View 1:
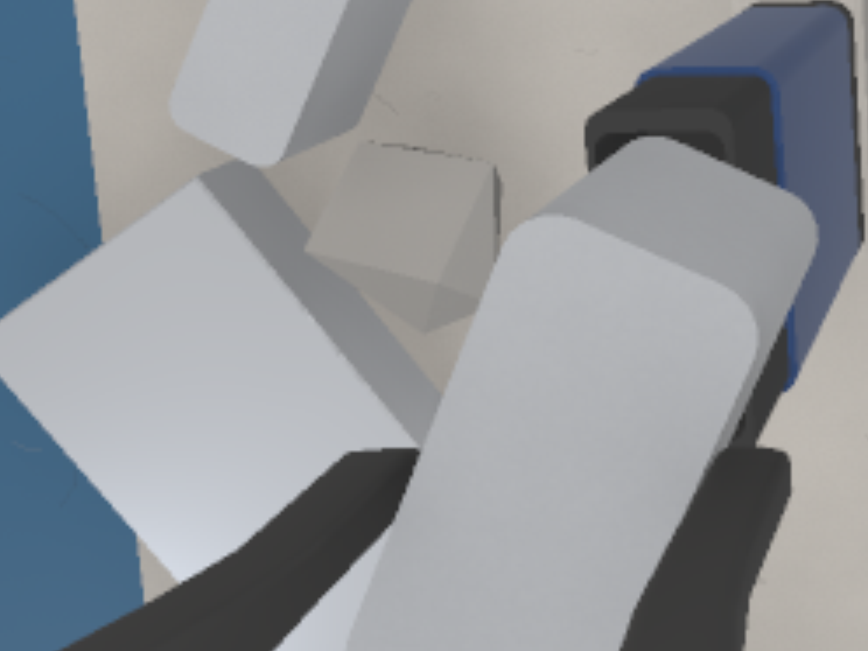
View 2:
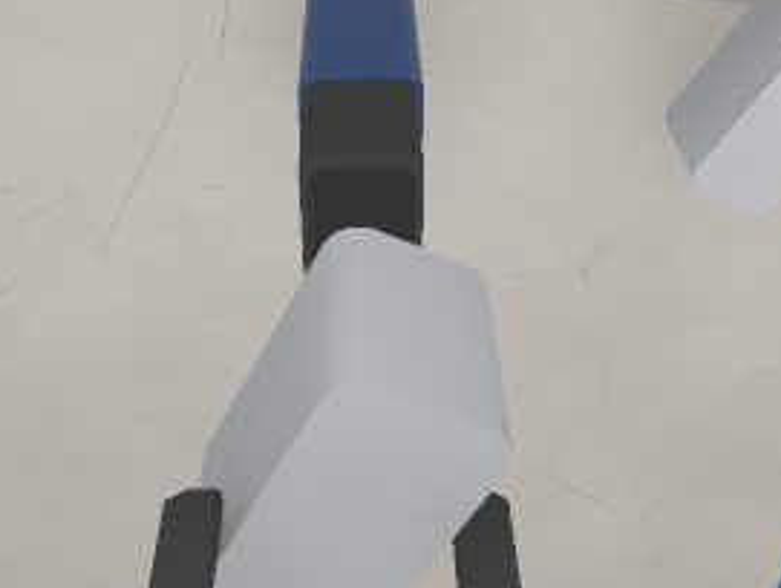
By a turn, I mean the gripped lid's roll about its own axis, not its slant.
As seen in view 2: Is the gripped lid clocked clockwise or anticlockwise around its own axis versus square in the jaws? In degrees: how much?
26° clockwise
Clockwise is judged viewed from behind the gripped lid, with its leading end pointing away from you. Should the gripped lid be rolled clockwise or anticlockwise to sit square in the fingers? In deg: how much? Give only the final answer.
26° anticlockwise
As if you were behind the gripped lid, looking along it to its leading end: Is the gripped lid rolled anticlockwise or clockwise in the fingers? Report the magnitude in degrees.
26° clockwise
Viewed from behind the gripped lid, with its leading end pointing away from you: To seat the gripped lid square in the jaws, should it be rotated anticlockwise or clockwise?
anticlockwise
